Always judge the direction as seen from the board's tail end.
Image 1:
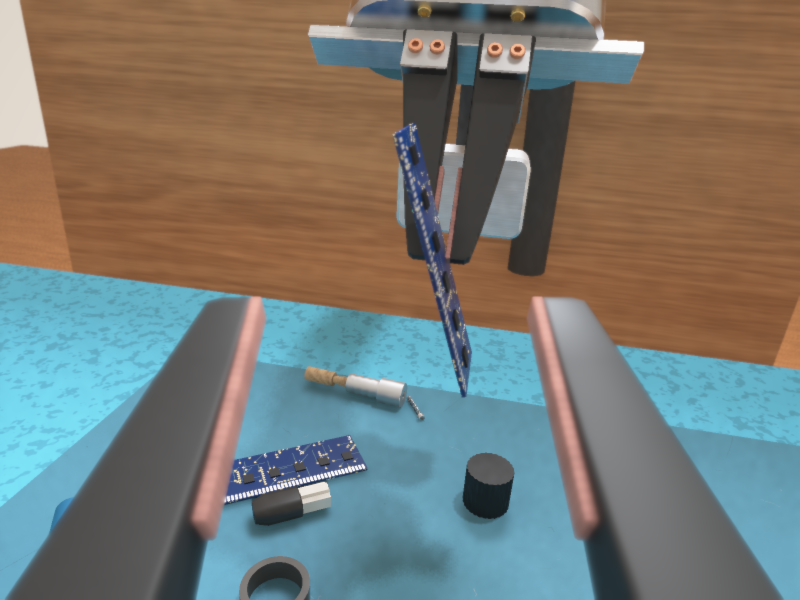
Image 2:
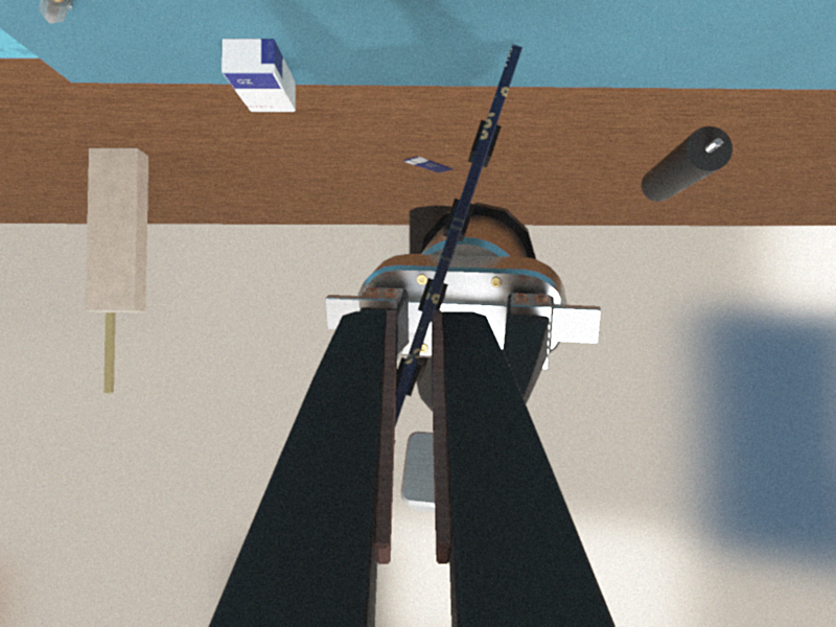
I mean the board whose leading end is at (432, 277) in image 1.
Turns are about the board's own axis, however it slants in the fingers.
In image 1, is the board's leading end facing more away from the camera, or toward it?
toward
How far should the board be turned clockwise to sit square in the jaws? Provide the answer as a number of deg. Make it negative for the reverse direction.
-19
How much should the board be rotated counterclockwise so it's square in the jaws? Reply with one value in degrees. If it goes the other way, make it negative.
19
